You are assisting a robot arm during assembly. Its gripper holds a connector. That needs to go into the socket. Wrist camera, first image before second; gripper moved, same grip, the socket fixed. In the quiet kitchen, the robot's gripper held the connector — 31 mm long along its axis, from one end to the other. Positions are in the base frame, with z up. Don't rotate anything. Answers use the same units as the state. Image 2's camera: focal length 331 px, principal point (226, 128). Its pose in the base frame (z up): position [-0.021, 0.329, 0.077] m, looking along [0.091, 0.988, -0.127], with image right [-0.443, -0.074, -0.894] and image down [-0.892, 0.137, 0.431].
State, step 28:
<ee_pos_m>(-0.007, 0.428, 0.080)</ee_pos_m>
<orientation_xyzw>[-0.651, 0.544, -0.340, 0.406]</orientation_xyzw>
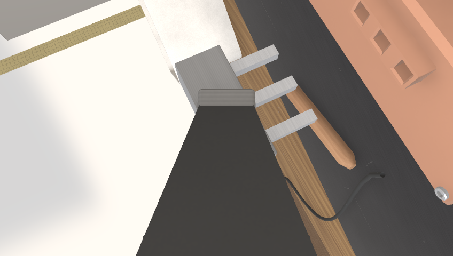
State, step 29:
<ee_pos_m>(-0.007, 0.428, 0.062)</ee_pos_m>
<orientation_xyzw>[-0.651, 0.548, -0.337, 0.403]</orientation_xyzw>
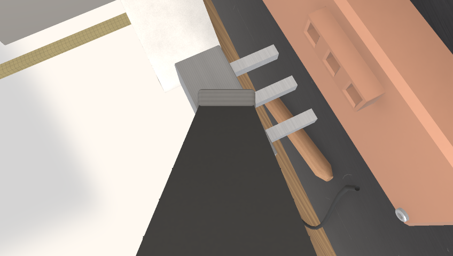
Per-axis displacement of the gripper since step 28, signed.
(0.000, 0.000, -0.018)

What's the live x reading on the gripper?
-0.007 m
